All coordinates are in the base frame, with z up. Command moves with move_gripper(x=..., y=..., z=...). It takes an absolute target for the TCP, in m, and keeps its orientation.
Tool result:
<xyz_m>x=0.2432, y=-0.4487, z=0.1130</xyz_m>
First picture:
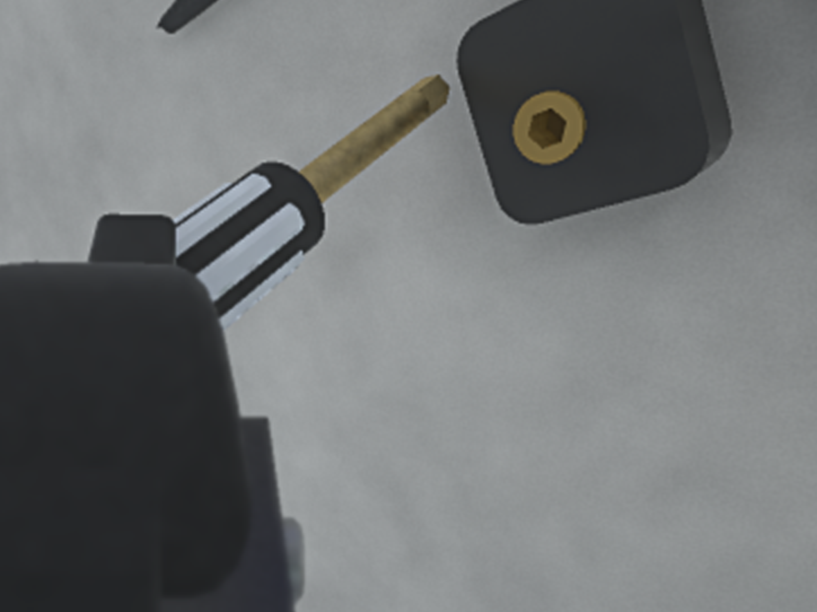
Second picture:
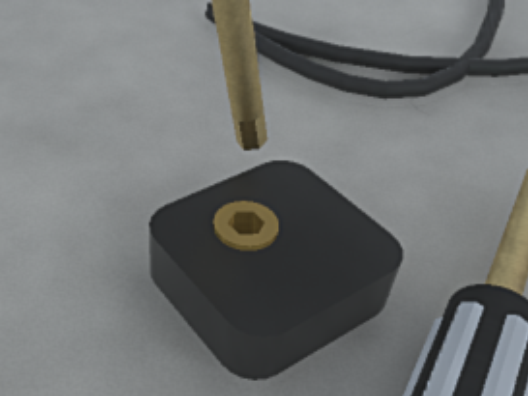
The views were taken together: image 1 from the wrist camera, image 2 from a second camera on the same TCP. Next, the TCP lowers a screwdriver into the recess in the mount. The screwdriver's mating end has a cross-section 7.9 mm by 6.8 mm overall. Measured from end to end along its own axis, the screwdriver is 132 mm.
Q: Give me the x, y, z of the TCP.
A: x=0.2432, y=-0.4487, z=0.1130

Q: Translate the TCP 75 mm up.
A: move_gripper(x=0.2432, y=-0.4487, z=0.1880)
